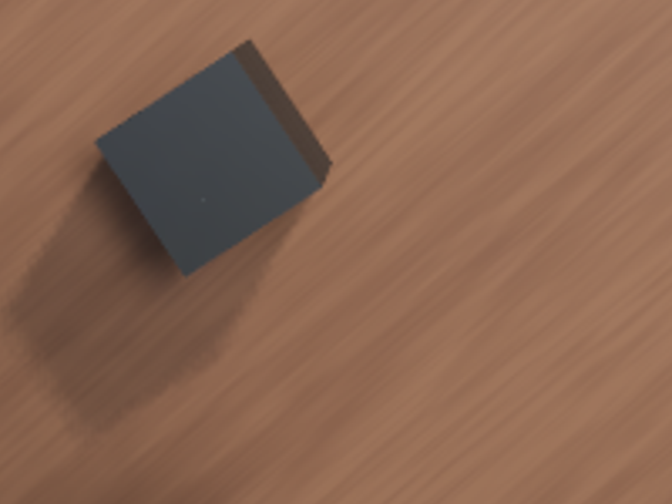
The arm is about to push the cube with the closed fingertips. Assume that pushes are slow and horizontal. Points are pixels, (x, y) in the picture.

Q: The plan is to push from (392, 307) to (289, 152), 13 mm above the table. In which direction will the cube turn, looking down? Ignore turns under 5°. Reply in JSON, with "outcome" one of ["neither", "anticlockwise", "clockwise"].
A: {"outcome": "anticlockwise"}

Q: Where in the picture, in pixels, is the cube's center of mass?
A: (219, 152)

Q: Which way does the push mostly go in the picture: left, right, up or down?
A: up
